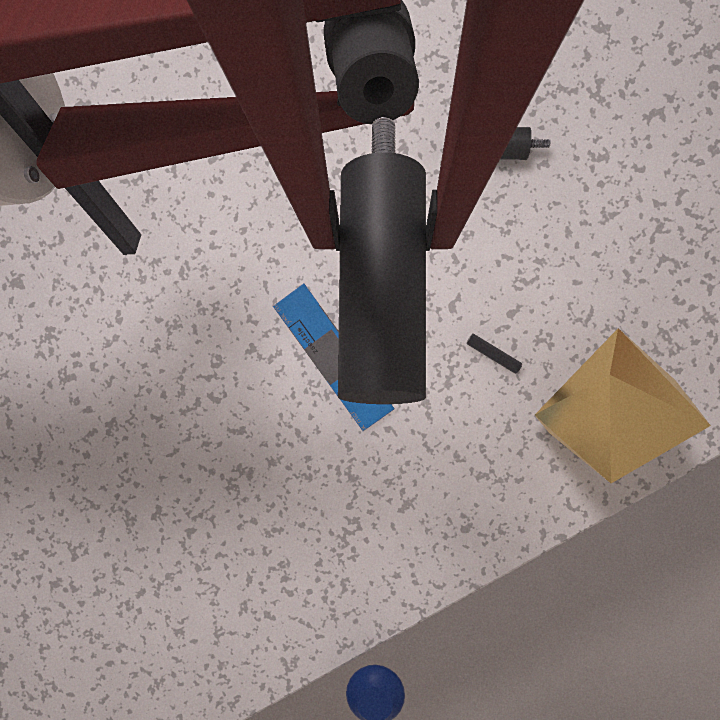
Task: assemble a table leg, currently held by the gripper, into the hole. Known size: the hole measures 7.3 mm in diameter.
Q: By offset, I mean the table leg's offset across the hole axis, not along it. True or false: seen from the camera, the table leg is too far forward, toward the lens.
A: False
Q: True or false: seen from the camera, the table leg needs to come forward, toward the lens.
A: True
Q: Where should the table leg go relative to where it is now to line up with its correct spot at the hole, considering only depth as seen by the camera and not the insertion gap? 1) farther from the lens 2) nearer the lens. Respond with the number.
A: 2
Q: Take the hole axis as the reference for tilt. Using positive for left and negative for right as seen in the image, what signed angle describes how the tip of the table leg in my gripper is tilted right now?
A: -10°
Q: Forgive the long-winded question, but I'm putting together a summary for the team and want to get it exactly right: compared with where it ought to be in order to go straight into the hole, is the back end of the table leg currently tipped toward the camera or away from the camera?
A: Away
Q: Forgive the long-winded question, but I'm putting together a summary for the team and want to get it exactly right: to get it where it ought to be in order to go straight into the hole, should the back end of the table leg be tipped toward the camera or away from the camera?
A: Toward
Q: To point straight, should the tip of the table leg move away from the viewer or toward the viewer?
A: away
